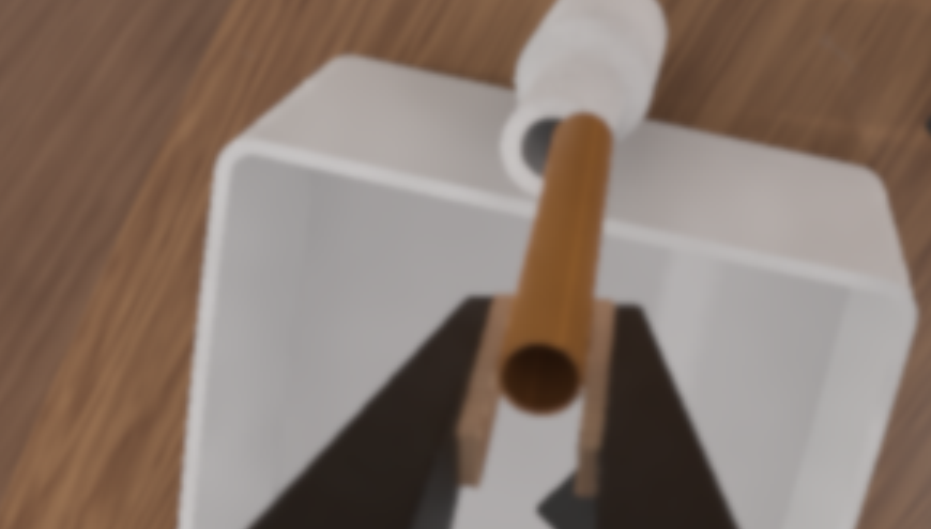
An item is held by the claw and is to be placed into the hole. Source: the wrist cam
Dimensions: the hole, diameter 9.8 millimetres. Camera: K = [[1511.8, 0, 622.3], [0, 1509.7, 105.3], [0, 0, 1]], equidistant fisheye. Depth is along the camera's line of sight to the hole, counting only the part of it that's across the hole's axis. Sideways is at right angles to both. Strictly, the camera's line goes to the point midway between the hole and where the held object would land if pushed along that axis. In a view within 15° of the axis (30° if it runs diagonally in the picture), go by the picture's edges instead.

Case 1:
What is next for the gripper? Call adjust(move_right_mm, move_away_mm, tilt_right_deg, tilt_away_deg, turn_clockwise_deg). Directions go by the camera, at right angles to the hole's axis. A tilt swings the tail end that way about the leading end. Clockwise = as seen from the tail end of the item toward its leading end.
adjust(-3.6, 3.3, -4, -1, 0)

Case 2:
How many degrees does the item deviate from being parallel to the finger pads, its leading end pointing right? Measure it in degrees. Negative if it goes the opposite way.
0
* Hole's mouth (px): (552, 149)
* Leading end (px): (584, 140)
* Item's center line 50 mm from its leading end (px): (558, 275)
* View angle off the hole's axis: 18 deg
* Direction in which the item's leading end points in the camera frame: [0.03, -0.28, 0.96]
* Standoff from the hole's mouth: 0.6 mm
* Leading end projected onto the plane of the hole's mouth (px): (584, 138)
